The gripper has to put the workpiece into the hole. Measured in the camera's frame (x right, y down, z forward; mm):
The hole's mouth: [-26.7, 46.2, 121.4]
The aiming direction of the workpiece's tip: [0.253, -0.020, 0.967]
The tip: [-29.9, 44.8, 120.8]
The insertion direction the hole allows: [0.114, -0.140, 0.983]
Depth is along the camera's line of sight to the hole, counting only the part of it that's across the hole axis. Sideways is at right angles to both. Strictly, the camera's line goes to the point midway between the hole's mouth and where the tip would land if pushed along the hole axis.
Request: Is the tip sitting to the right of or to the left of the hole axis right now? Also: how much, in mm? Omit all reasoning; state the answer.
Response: left, 3.4 mm

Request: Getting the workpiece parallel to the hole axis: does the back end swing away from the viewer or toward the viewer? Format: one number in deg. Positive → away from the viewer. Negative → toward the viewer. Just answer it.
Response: 1.1

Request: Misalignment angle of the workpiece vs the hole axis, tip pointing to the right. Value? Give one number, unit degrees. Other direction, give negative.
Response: 10.5
